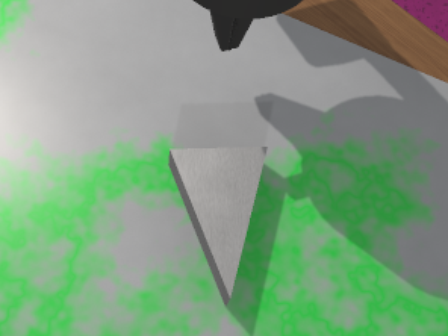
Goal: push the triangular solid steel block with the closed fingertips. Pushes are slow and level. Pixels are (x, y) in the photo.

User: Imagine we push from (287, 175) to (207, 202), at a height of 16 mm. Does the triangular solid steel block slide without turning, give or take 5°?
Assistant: No
